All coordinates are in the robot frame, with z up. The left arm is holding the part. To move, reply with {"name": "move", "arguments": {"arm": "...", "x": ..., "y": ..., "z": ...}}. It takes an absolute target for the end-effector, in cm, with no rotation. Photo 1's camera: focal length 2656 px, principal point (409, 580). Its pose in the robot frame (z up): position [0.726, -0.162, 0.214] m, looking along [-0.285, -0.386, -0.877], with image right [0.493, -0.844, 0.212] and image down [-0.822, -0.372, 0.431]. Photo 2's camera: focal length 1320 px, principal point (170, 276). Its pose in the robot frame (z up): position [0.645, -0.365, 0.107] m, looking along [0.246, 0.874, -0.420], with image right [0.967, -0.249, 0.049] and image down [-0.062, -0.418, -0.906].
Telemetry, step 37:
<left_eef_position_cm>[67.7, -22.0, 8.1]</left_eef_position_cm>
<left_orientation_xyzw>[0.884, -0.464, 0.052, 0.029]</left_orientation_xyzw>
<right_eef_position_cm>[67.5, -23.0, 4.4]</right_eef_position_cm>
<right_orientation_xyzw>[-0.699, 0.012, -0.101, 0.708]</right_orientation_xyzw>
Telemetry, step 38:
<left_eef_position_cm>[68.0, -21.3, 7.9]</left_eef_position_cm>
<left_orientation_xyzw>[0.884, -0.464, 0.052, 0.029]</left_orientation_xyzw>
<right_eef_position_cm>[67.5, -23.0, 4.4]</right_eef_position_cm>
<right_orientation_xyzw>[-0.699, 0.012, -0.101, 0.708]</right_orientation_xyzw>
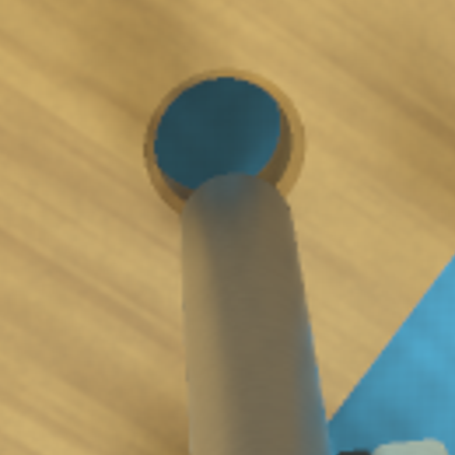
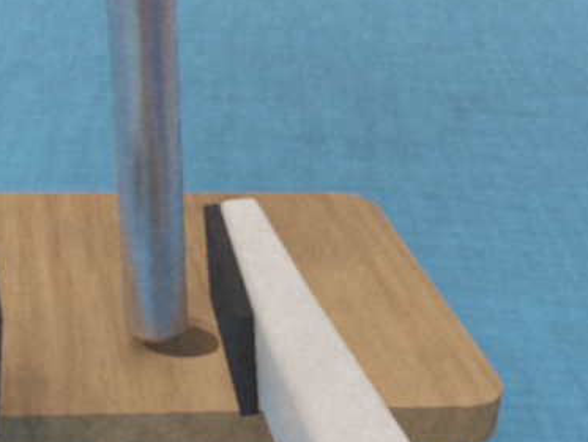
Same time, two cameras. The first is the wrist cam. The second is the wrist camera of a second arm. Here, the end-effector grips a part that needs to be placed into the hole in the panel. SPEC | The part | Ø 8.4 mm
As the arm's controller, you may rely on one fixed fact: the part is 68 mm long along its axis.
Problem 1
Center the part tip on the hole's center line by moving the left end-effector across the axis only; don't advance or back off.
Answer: {"name": "move", "arguments": {"arm": "left", "x": 68.4, "y": -21.0, "z": 7.9}}
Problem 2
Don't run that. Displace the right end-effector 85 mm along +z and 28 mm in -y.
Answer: {"name": "move", "arguments": {"arm": "right", "x": 67.5, "y": -25.8, "z": 12.9}}
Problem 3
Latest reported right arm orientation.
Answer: [-0.699, 0.012, -0.101, 0.708]
